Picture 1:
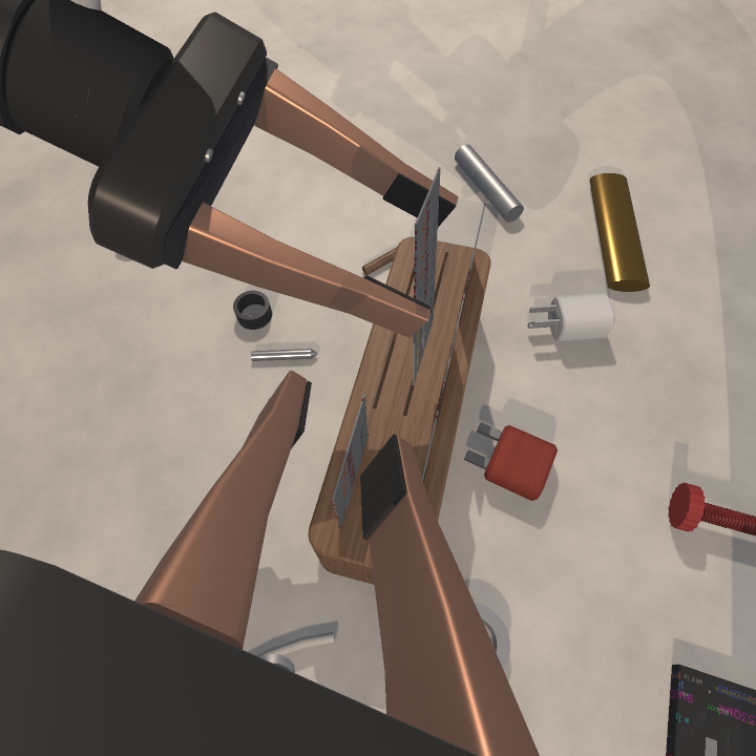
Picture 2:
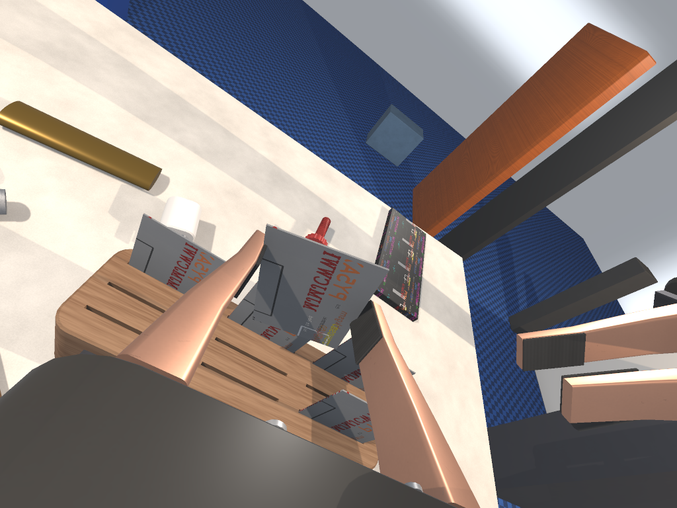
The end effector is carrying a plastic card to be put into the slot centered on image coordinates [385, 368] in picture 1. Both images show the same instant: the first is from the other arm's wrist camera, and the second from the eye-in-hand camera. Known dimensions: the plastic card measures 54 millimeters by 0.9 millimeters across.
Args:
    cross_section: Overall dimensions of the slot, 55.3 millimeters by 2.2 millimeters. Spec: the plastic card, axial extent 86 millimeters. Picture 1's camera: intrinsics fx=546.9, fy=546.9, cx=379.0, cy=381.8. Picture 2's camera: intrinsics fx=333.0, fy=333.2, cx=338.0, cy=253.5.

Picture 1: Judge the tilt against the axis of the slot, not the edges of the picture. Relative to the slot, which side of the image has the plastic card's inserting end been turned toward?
Right
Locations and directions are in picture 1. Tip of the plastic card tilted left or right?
Right
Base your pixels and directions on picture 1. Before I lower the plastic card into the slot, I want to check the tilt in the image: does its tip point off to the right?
Yes
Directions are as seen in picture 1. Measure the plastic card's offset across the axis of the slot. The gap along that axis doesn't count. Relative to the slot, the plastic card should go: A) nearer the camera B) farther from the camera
B
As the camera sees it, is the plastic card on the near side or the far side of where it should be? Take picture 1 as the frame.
the near side
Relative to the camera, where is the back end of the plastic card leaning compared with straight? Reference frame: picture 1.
Away from the camera
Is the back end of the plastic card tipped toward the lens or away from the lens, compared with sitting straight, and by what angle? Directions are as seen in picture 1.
Away from the lens, 18.2°
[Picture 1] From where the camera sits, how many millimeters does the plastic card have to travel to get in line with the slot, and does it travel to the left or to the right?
20.3 mm, to the left
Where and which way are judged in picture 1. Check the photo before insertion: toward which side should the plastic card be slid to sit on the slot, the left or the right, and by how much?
The left, 20.3 mm
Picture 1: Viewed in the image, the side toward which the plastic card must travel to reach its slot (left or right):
Left
